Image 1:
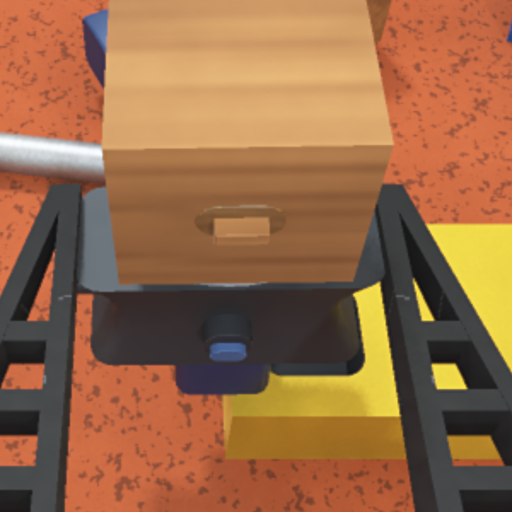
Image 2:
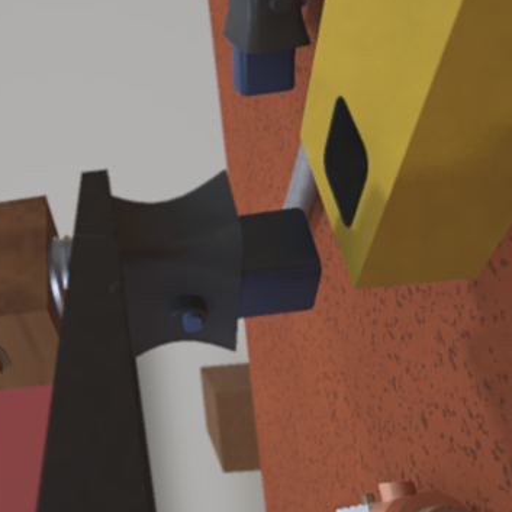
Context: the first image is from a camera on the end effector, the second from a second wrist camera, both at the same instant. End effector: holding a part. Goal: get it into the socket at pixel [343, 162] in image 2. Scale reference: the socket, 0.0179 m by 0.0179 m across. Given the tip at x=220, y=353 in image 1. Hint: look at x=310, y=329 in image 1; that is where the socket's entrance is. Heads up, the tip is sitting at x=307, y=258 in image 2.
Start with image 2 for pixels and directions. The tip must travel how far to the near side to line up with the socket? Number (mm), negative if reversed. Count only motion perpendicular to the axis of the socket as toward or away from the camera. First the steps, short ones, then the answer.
Image 2: tip at x=307, y=258, socket at x=343, y=162
Image 1: tip at x=220, y=353, socket at x=310, y=329
Let g be the gap along the axis, d the offset away from image 2's camera, and s the offset downward in image 2
s ≈ 16.5 mm
In image 2 it looks 7.5 mm out along the axis: 0.95 g + 0.3 d - 0.02 s = 7.5
In image 1 it looks -13.4 mm across the axis (right is positive): -0.94 d - 0.33 s = -13.4
Solving: g = 5.6 mm, d = 8.5 mm
Answer: 8.5
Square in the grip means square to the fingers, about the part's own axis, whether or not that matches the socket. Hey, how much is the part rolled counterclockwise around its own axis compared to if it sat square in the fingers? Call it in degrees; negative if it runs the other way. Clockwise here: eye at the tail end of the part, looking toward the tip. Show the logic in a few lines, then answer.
Across its tip, its midline runs from x=297, y=228 to x=317, y=291
Square in the fingers, that would run from x=297, y=228 to x=317, y=291
So it's rolled about 0°
Answer: 0
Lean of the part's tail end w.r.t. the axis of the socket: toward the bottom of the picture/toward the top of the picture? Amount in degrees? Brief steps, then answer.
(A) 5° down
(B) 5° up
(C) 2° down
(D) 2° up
Tip at x=307, y=258
50 mm back along its center line: x=49, y=292
If it were straight, that would be at x=48, y=285
The difference has a component of 6.8 px toward the bottom of the picture
At about 4.98 px/mm, that's 6.8 / 4.98 = 1.4 mm
Its tail end leans asin(1.4 / 50) = 2° that way, so its tip points toward the top of the picture
Answer: C
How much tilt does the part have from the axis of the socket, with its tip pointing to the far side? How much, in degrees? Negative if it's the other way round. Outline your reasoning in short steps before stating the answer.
Tip at x=307, y=258
50 mm back along its center line: x=49, y=292
If it were straight, that would be at x=48, y=285
The difference has a component of 0.5 px to the far side
At about 0.85 px/mm, that's 0.5 / 0.85 = 0.6 mm
Its tail end leans asin(0.6 / 50) = 1° that way, so its tip points to the near side
Answer: -1
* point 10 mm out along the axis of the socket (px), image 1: x=317, y=302
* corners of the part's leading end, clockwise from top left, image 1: x=176, y=315, x=261, y=314, x=266, y=393, x=177, y=394
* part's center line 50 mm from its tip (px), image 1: x=231, y=181
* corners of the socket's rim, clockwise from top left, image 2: x=339, y=88, x=371, y=162, x=348, y=234, x=321, y=163
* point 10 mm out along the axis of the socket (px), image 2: x=284, y=170
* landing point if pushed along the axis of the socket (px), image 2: x=337, y=255
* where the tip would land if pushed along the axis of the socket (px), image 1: x=218, y=367
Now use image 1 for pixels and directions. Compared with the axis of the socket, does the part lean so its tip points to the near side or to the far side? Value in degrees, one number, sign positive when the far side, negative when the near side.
1
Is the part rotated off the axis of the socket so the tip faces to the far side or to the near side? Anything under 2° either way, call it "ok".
ok
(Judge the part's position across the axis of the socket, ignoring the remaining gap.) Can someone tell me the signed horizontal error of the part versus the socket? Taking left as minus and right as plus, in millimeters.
-14.5 mm
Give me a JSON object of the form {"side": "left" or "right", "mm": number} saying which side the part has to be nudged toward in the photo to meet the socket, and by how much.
{"side": "right", "mm": 14.5}
